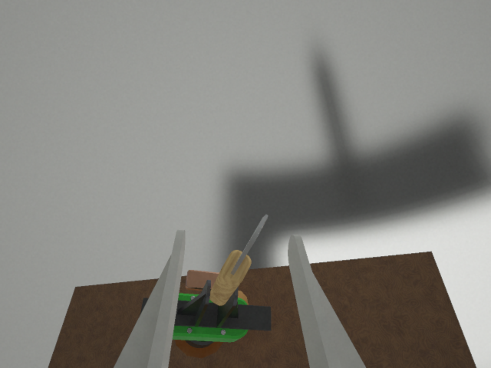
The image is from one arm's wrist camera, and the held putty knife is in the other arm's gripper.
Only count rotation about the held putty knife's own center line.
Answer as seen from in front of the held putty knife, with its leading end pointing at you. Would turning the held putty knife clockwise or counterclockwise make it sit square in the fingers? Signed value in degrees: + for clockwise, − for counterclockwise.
-26.3

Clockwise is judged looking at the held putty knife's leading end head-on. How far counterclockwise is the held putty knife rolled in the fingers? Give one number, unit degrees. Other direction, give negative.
-26.3

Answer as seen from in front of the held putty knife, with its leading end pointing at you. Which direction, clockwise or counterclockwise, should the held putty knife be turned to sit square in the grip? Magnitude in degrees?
26.3° counterclockwise

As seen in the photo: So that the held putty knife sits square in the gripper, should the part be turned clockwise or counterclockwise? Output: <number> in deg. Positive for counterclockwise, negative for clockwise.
26.3
